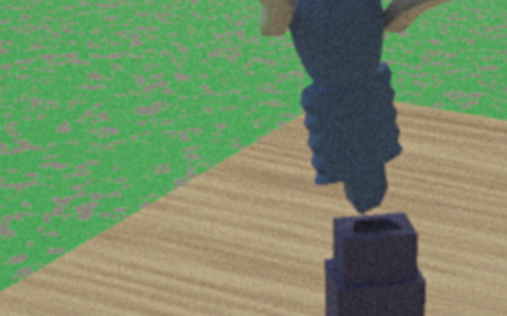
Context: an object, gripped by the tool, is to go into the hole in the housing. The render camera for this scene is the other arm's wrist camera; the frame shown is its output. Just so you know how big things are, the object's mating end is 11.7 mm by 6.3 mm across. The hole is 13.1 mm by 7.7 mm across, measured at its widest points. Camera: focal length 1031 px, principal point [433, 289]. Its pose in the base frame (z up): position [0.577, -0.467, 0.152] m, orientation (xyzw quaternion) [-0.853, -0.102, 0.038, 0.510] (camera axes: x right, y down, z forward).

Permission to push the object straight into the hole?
No. Swing the object's top 9° right, pivoting on its tip. Roll it 28° clockwise, as seen from its top. Move the object 2.1 mm right and 0.5 mm away from the camera. Then push it straight in.
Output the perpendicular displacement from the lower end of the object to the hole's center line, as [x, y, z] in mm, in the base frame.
[1.9, 1.1, 0.0]
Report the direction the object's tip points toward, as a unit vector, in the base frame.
[0.15, 0.05, -0.99]
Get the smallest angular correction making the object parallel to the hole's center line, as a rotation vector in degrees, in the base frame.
[-3, 8, 0]
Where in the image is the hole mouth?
[375, 225]
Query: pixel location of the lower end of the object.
[366, 208]
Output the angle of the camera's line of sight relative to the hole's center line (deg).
65
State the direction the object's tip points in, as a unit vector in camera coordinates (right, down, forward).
[0.11, 0.87, 0.49]
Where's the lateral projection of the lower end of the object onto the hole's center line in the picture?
[375, 208]
